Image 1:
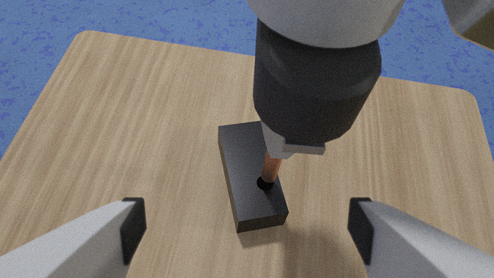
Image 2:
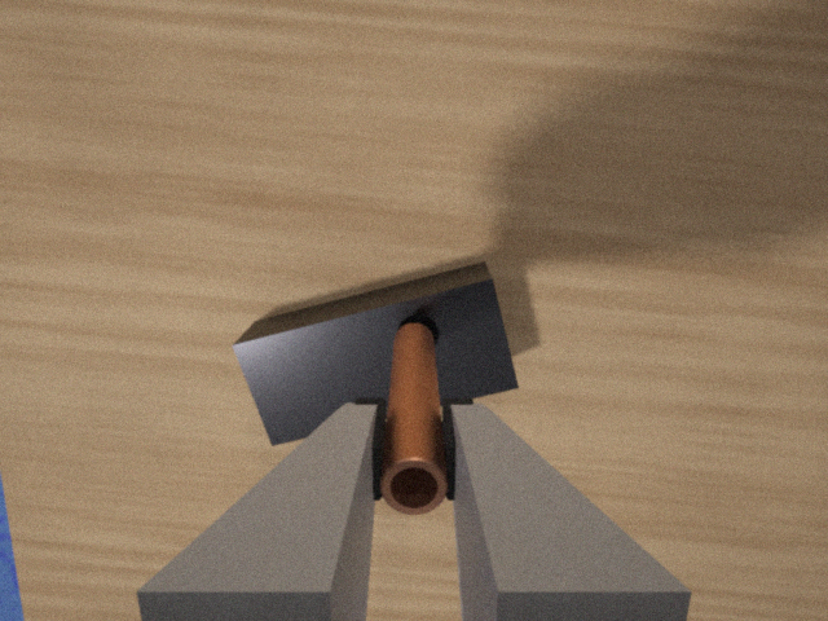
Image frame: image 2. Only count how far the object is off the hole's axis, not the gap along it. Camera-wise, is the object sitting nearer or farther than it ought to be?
nearer
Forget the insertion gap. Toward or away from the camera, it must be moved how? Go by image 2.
Away from the camera
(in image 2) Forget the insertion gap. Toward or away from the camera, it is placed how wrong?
Too much toward the camera
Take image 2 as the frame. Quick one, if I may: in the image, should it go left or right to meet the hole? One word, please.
right
